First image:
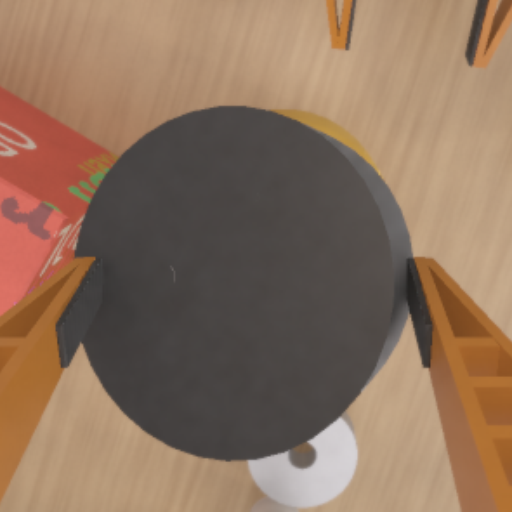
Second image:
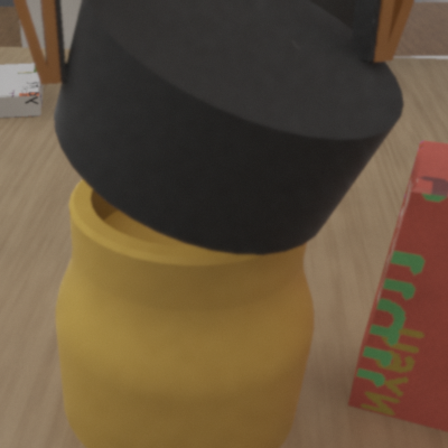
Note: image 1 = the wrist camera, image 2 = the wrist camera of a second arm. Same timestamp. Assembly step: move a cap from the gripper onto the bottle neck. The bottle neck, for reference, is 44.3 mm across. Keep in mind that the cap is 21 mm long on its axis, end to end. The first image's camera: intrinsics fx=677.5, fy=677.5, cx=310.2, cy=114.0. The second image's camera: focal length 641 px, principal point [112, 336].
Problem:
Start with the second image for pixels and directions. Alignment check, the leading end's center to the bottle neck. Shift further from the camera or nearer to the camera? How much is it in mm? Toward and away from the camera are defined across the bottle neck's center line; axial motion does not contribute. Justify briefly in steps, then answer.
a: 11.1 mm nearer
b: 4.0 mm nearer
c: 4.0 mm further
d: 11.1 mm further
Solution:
The second image: leading end at [195, 151], bottle neck at [189, 195]
The first image: leading end at [270, 266], bottle neck at [272, 271]
Let g be the gap along the axis, d the offset away from the second image's camera, and s the offset to the right in the second image
s ≈ 0.7 mm
In the second image it looks 7.2 mm out along the axis: 0.89 g + 0.45 d = 7.2
In the first image it looks -0.7 mm out along the axis: 0.31 g + 0.95 d - 0.07 s = -0.7
Solving: g = 10.1 mm, d = -4.0 mm
Answer: c

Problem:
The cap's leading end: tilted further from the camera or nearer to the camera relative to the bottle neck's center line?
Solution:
Further

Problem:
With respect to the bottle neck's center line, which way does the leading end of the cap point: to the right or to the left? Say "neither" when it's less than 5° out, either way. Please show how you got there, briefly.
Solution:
Leading end at [195, 151]
20 mm back along its center line: [247, 38]
If it were straight, that would be at [203, 23]
The difference has a component of 44.1 px to the right
At about 6.87 px/mm, that's 44.1 / 6.87 = 6.4 mm
Its rear end leans asin(6.4 / 20) = 19° that way, so its leading end points to the left
Answer: Left

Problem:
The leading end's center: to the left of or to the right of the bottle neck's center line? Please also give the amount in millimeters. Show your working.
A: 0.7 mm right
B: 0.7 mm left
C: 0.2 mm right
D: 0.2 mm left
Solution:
Leading end at [195, 151], bottle neck at [189, 195]
Gap along the axis ≈ 10.1 mm
Pushed straight on, it lands at [192, 205]
Its miss has a component of 4.1 px to the right
Scale that way ≈ 5.55 px/mm
Offset = 4.1 / 5.55 = 0.7 mm
Answer: A
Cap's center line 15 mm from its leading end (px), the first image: [237, 273]
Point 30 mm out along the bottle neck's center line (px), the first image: [260, 337]
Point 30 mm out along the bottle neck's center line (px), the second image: [199, 17]
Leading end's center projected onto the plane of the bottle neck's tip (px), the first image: [273, 250]
